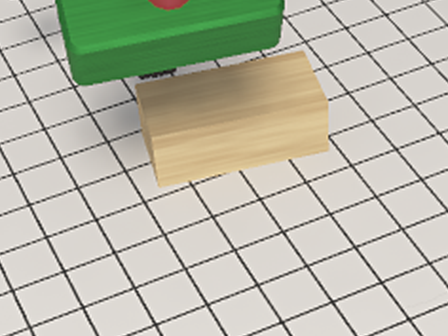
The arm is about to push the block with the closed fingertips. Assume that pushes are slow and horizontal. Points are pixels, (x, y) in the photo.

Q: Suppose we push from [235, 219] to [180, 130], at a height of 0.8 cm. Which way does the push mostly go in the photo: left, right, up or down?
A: up

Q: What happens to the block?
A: It slides, and turns clockwise by about 35° (seen from above).
